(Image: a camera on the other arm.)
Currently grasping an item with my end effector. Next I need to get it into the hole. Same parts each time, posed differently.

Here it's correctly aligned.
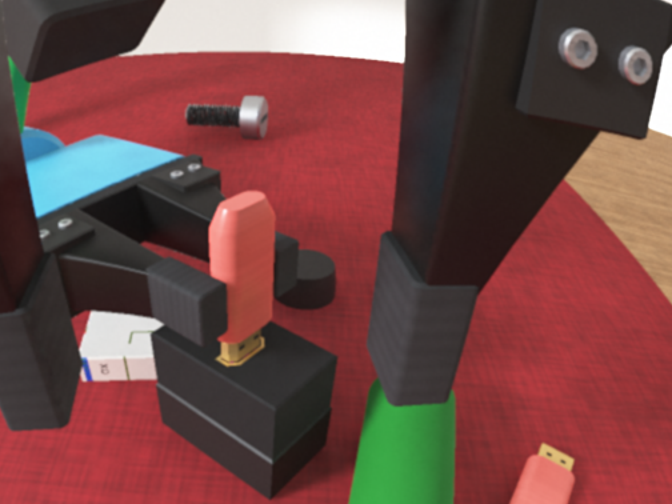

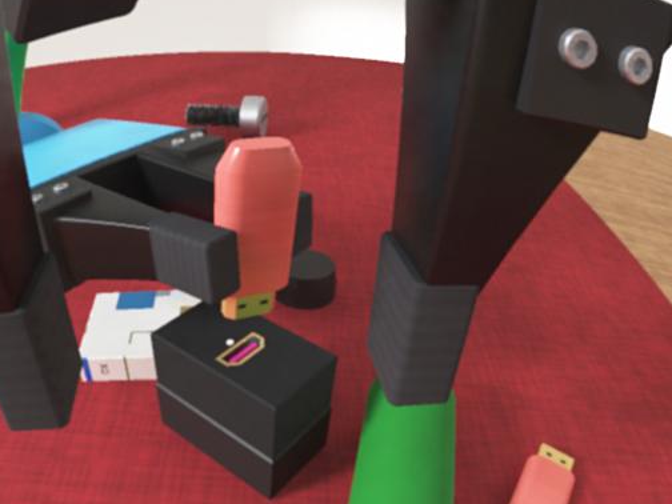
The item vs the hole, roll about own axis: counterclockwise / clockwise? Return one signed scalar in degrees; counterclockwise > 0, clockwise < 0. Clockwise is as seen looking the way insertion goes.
-27.2
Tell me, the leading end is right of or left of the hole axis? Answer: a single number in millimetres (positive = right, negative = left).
2
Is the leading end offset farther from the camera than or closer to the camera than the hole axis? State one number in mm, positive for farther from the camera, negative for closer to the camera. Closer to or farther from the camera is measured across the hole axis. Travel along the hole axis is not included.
-4
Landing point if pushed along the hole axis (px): (248,360)

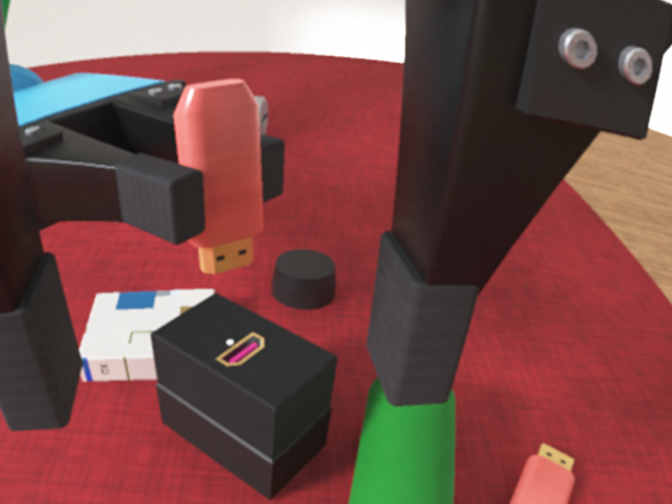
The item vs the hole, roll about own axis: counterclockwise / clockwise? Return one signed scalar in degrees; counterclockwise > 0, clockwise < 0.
-22.1
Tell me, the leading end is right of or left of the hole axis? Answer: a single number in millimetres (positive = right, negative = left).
-4
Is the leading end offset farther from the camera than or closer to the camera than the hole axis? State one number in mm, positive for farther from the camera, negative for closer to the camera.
0
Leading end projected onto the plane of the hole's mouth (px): (230,351)

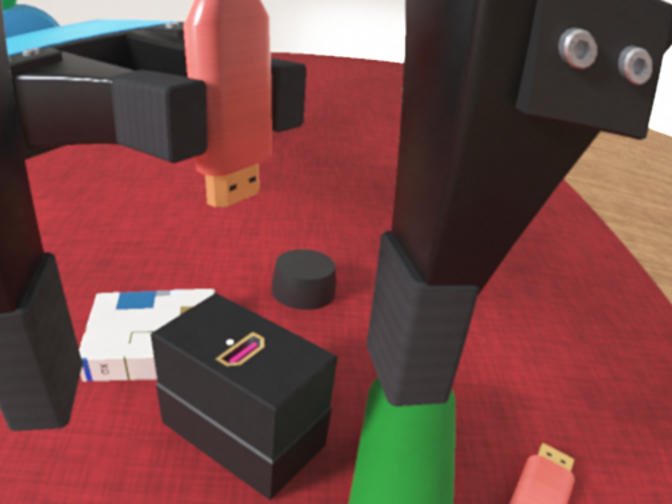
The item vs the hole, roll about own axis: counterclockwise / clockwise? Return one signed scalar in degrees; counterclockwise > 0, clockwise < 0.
-4.2
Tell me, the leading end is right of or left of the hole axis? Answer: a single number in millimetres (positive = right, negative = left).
-1
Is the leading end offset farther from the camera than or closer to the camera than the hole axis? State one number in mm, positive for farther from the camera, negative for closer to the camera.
-4
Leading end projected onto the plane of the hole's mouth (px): (238,360)

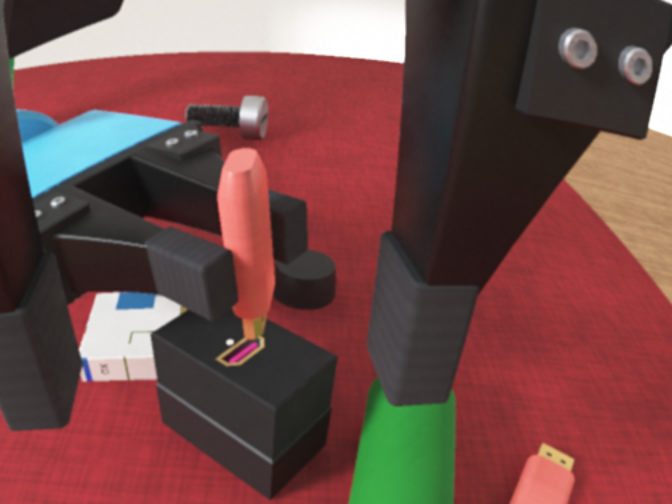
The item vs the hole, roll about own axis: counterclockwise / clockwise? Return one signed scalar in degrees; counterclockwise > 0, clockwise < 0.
31.8
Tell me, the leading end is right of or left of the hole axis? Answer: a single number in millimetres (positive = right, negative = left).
4
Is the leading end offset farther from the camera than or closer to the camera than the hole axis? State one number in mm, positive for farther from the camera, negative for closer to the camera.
-4
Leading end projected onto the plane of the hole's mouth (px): (256,359)

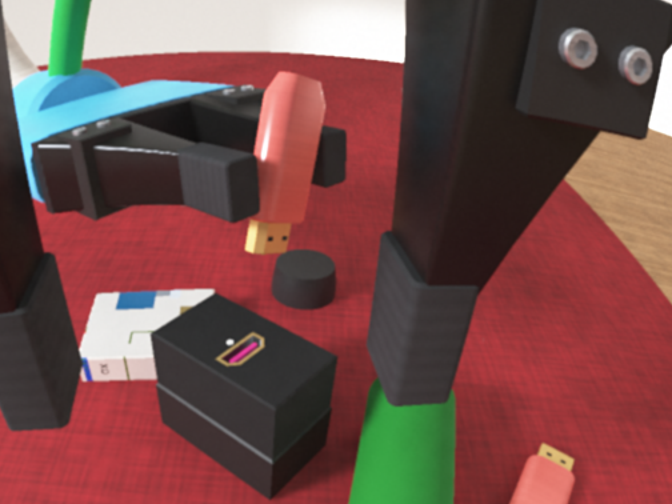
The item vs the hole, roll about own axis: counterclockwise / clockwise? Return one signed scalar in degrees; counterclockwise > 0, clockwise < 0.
-1.8
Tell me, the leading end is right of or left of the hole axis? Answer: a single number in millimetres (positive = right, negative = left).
7
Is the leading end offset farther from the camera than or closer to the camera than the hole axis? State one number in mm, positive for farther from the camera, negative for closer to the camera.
7
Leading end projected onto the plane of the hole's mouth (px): (266,336)

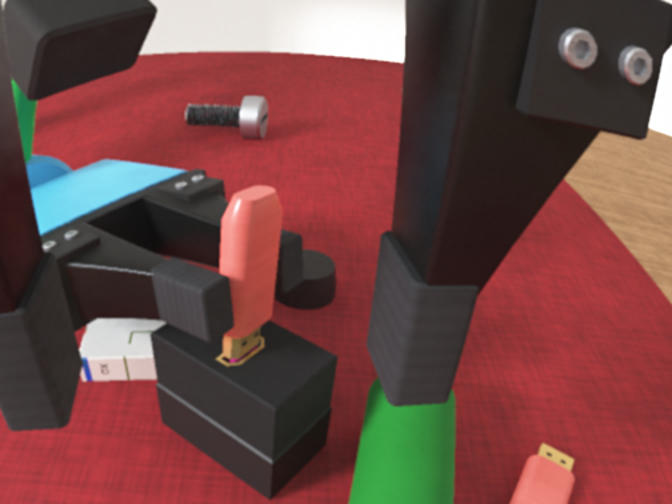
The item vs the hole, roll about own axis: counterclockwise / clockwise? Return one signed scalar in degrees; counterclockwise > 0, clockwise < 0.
6.1
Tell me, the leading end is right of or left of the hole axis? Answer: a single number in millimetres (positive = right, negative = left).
0
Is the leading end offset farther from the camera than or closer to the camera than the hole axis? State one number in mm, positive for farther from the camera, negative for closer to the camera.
0
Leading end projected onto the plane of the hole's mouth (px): (243,350)

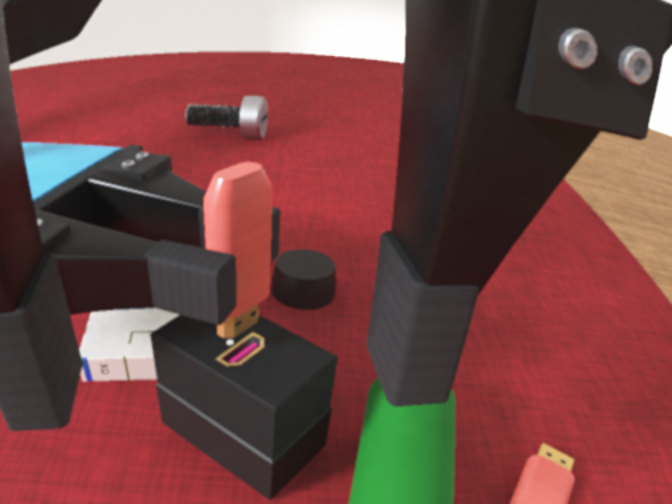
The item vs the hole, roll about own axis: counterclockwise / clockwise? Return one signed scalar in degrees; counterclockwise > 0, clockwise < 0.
-1.7
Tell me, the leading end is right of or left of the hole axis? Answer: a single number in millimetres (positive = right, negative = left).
-1
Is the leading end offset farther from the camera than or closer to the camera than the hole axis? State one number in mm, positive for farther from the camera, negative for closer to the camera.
2
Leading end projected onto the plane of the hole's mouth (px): (240,346)
